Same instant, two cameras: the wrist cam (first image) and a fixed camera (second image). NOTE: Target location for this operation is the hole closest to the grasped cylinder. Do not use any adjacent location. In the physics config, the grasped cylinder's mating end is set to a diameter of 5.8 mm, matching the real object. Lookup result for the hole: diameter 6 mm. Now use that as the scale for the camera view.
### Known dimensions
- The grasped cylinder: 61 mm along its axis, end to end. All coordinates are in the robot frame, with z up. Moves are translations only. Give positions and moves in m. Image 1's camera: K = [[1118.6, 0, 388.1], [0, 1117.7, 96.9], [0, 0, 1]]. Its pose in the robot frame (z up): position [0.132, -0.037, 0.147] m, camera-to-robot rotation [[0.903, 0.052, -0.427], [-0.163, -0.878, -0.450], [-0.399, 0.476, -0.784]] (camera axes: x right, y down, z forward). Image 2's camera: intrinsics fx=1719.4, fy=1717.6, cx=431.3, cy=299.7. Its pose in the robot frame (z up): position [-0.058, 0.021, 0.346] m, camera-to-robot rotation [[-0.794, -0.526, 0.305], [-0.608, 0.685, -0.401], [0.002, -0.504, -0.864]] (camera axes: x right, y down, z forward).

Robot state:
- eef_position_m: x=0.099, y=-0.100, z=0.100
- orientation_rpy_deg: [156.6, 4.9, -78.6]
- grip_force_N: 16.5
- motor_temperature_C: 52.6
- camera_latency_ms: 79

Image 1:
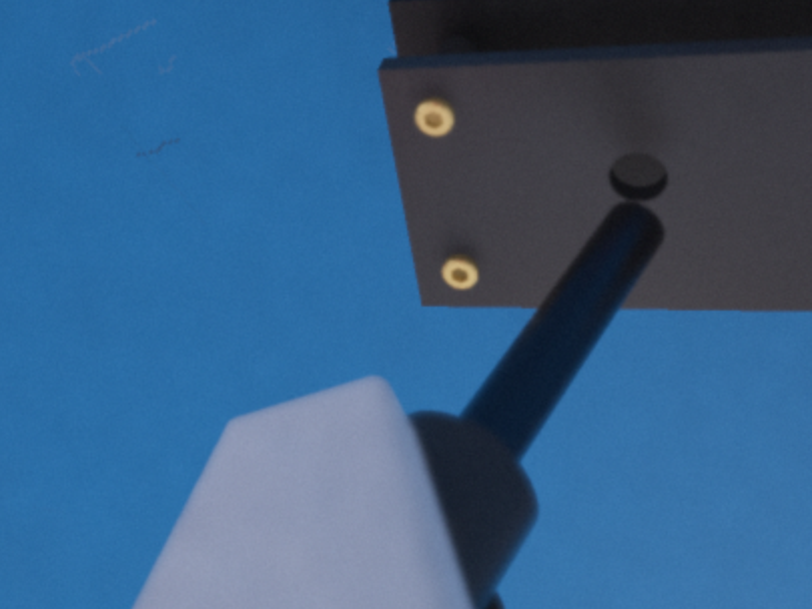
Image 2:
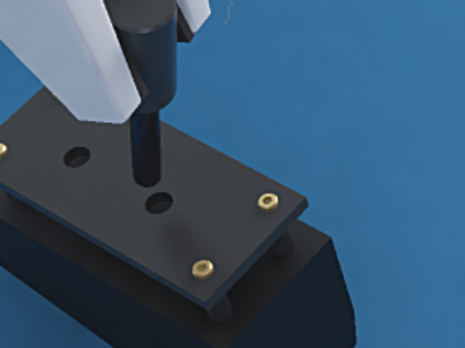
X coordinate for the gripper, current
0.099
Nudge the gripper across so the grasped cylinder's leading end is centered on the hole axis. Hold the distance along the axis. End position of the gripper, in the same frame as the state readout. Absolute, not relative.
x=0.099, y=-0.100, z=0.100
